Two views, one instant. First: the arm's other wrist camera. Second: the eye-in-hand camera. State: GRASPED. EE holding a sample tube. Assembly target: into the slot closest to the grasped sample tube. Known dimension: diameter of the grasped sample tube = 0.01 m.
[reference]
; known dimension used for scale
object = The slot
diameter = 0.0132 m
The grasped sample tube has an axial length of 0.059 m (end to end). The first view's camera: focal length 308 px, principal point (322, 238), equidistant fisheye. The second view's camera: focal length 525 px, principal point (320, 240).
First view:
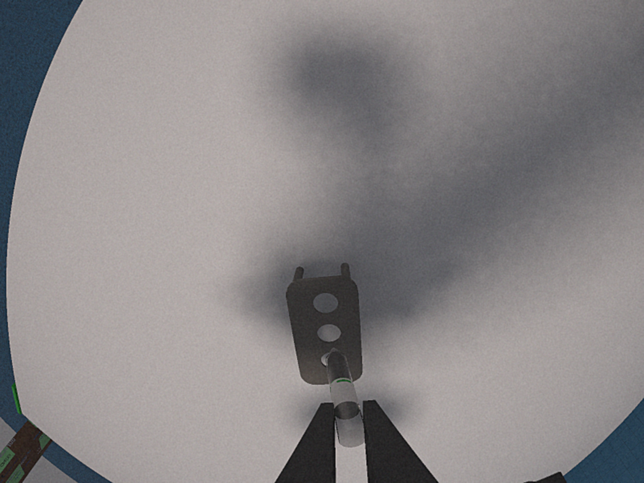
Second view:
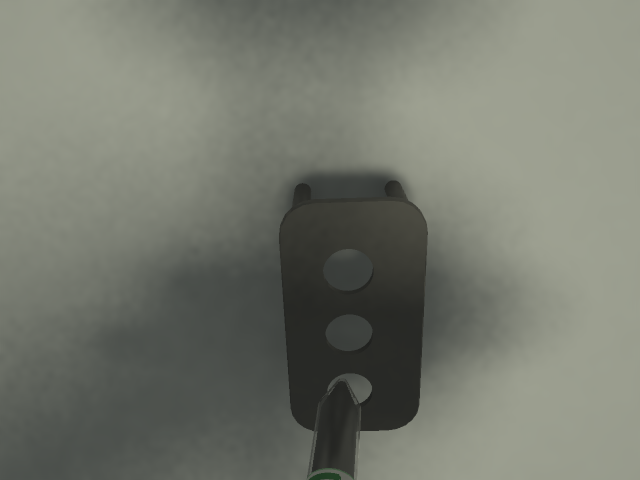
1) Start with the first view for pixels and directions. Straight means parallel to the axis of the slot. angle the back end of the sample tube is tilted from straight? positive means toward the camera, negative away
+5°

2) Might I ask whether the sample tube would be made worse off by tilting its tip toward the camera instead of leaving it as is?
No

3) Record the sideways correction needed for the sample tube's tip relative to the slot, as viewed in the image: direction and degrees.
Right, 6°

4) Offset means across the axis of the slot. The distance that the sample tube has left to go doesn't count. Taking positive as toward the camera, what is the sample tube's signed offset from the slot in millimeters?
+2 mm

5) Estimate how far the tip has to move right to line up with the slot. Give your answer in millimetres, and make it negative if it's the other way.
-2

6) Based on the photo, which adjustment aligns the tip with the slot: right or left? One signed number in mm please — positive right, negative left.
-2
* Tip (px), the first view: (333, 349)
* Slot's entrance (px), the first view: (329, 334)
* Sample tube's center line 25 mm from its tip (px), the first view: (340, 380)
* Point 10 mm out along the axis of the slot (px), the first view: (328, 344)
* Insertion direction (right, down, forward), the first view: [0.02, -0.29, 0.96]
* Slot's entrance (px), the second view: (349, 335)
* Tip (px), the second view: (342, 382)
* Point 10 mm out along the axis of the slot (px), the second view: (351, 356)
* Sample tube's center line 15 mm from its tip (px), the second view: (337, 429)
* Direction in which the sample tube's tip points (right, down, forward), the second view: [0.11, -0.45, 0.89]
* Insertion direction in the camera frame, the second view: [0.00, -0.38, 0.92]
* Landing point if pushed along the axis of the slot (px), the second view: (339, 341)
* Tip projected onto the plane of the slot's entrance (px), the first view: (333, 330)
